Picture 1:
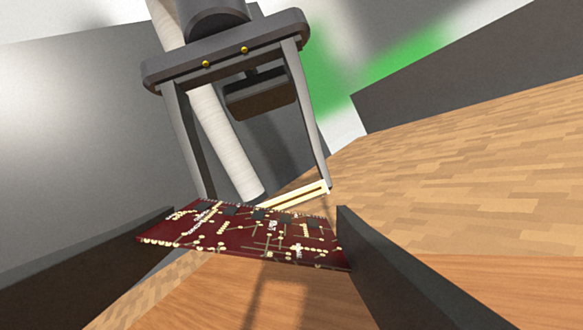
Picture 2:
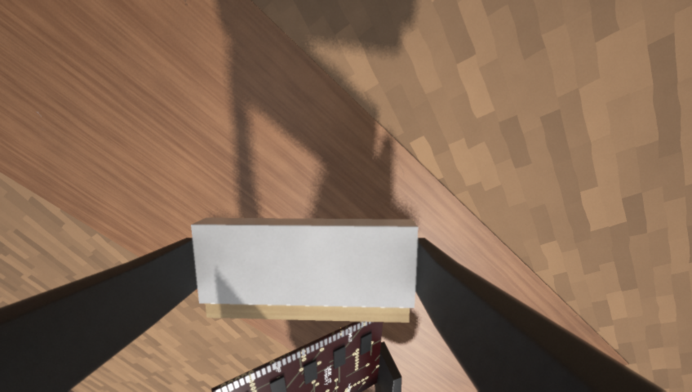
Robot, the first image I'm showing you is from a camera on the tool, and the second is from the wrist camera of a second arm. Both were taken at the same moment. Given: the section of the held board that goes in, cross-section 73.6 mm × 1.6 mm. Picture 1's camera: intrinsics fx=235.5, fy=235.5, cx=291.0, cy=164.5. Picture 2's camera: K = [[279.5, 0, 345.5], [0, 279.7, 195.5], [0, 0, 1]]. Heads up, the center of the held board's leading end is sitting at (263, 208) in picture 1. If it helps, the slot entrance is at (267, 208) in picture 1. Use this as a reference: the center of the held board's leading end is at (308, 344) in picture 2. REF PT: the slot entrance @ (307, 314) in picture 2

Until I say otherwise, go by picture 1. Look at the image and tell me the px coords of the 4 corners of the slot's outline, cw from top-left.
(214, 227), (319, 186), (320, 189), (215, 230)

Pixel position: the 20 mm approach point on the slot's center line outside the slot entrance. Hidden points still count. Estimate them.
(260, 208)

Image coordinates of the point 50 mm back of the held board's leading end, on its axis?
(247, 246)

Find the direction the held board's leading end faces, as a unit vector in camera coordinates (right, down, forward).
[-0.01, -0.09, 1.00]

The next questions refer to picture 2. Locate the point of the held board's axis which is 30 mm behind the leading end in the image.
(312, 386)

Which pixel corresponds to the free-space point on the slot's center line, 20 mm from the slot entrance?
(309, 358)

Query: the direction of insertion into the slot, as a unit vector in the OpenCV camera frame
[0.00, -0.98, -0.18]

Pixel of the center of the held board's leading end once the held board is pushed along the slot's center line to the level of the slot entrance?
(307, 314)

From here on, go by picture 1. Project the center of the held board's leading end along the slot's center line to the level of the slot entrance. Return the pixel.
(267, 208)

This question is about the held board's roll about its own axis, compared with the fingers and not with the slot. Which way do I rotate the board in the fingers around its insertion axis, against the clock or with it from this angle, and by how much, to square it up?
Against the clock, 9°

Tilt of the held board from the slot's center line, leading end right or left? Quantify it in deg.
Left, 5°

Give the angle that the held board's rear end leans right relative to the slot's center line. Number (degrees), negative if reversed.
5

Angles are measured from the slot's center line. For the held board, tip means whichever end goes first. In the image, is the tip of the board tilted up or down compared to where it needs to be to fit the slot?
up

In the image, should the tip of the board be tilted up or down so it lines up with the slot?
down

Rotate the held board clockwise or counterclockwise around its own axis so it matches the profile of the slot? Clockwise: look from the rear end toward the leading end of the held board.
Counterclockwise

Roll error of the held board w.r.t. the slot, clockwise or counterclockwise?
Clockwise

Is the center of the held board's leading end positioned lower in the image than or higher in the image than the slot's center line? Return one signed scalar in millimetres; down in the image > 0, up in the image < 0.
0.0
